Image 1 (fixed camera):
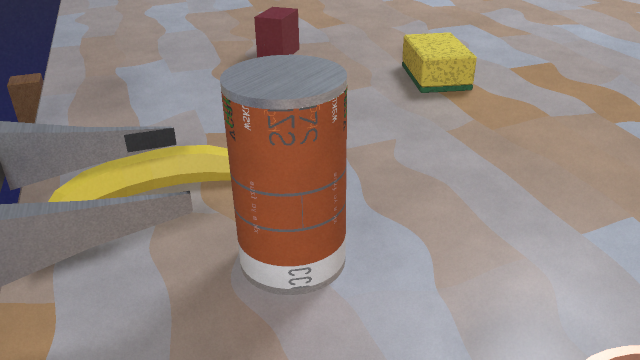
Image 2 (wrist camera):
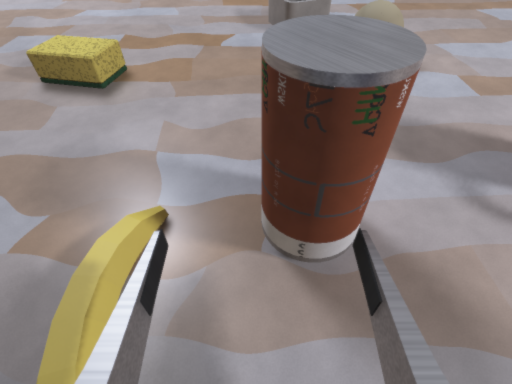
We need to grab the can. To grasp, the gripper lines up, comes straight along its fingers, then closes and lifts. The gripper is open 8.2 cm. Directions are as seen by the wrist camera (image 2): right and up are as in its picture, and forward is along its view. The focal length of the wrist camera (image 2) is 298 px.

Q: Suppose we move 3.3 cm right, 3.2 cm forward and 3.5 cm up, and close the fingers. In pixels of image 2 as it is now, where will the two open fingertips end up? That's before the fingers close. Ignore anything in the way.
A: (244, 163) and (397, 162)

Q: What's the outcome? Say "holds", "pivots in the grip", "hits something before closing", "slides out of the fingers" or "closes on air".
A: holds
